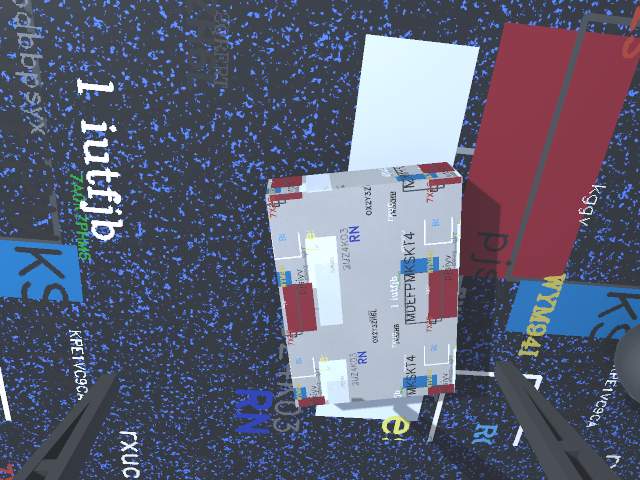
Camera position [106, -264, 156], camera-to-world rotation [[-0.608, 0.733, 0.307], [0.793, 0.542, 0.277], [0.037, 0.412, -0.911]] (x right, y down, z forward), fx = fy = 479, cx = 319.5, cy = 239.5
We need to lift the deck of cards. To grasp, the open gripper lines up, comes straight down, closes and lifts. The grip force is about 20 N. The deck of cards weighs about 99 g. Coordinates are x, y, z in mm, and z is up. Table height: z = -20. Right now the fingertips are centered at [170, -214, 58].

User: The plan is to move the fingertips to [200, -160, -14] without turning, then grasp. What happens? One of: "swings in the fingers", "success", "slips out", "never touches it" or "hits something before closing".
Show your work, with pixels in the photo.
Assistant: Open fingertips: [254, 368] and [471, 361]
Their height above the table: 6 mm
Way in: clear.
The fingers overlap it by 13 mm from their tips.
Width at the pads: 67 mm
Once gripped, the pads press on it head-on.
Weight: about 99 g
Center of mass: [367, 291], 40 mm horizontally from the middle of where it's gripped
The pads can hold that.
Answer: success

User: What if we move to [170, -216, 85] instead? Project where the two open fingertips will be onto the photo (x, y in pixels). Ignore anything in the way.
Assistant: [63, 467] and [537, 450]

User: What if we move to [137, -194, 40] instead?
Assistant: [262, 290] and [601, 281]

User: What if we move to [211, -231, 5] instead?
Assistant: [71, 333] and [331, 325]

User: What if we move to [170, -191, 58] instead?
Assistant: [196, 419] and [552, 407]
